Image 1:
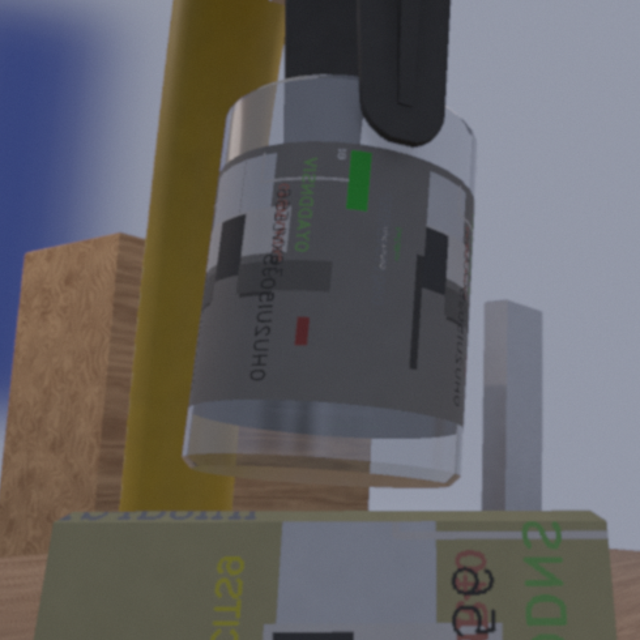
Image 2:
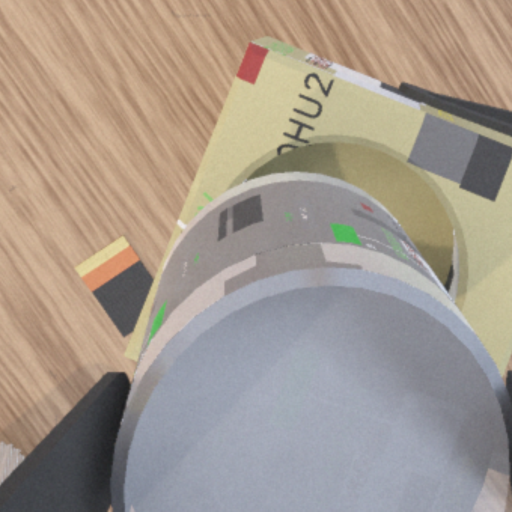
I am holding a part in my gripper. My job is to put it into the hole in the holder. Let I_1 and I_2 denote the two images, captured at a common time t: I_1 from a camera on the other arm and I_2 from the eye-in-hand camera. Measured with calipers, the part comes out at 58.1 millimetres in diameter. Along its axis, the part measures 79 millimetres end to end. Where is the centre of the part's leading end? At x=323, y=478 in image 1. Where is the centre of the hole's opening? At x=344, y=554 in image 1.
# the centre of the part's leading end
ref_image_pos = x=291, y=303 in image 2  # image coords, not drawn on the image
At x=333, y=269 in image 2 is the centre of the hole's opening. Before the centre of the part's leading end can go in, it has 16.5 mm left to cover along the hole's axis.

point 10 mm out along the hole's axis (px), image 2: x=330, y=282
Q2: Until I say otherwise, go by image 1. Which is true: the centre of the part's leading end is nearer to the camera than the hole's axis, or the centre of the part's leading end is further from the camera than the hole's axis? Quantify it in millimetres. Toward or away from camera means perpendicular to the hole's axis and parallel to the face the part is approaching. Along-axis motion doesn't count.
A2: 7.0 mm further
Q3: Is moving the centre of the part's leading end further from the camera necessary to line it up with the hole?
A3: no
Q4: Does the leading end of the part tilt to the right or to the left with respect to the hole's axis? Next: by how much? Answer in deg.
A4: 2.7° left
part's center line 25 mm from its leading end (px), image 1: x=333, y=361
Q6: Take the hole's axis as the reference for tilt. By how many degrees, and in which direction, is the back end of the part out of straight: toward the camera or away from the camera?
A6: 9.4°, toward the camera
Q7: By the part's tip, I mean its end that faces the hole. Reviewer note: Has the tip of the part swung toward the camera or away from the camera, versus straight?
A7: The tip has swung 9.4° away from the camera.
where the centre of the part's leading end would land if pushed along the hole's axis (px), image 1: x=319, y=558
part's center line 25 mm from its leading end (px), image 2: x=298, y=343
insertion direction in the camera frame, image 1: [0.01, 0.92, -0.40]
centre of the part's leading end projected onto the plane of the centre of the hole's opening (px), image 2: x=299, y=281
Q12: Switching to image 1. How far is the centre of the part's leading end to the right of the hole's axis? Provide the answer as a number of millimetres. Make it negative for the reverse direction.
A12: -4.9
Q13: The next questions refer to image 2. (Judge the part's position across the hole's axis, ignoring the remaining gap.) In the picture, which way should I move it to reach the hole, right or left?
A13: right
